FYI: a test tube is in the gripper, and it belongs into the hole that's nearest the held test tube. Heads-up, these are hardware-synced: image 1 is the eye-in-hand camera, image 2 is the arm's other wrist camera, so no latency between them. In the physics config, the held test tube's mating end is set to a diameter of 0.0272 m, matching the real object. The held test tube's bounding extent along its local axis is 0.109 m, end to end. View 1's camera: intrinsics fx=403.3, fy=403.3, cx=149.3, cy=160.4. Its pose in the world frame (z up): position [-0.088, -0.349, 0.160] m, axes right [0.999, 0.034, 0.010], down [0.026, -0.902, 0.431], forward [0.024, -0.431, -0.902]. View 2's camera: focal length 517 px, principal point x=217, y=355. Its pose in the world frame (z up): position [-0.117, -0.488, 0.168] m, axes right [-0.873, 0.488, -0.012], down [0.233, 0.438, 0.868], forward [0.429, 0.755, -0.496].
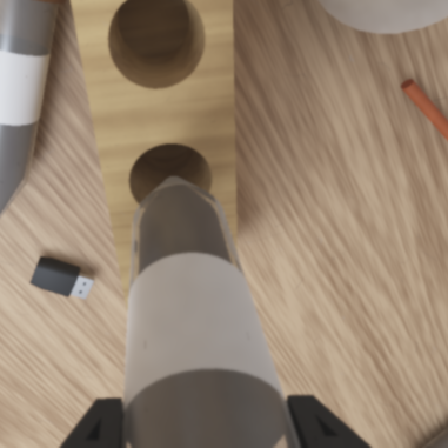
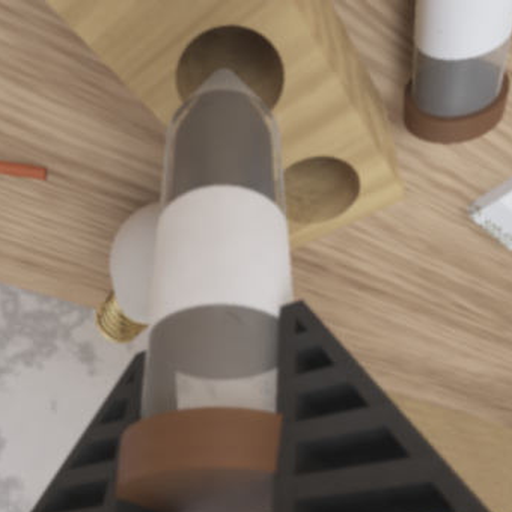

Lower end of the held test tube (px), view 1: x=173, y=184
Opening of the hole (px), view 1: x=170, y=181
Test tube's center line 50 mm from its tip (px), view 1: x=187, y=288
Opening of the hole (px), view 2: x=229, y=82
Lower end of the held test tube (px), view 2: x=223, y=81
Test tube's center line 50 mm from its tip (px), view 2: x=222, y=221
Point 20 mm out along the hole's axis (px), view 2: x=229, y=131
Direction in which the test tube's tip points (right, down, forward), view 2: [0.01, -0.87, 0.50]
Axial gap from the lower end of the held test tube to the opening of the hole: 0.1 mm
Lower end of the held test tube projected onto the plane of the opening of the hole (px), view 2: x=223, y=80
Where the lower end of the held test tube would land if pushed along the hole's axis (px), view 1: x=173, y=184
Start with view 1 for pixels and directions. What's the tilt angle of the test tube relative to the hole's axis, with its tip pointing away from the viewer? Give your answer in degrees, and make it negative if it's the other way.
0
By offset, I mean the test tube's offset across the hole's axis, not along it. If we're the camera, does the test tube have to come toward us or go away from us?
toward us
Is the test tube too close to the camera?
No.
